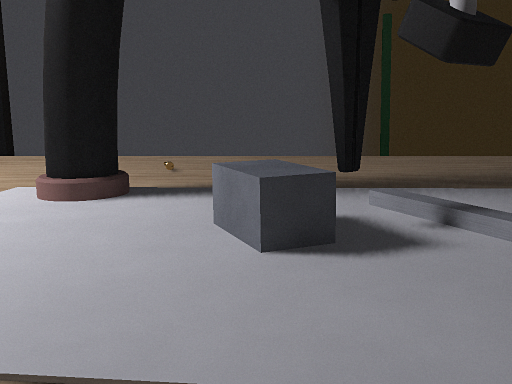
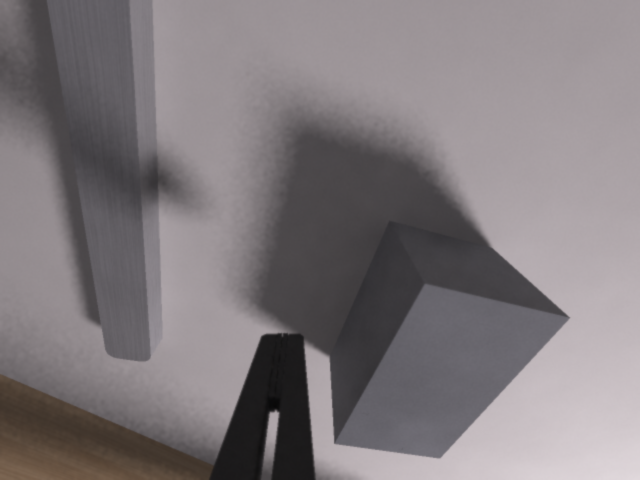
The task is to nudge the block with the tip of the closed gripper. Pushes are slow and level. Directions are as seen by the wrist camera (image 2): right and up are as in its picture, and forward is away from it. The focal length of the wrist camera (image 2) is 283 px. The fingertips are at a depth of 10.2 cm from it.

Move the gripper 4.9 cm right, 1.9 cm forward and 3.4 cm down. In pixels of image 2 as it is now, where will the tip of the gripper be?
(403, 402)

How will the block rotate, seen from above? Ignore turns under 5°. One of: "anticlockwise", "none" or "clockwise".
anticlockwise

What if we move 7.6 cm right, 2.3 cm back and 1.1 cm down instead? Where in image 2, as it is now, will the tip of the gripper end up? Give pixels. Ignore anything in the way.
(545, 408)

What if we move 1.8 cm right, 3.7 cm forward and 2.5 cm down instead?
(330, 363)
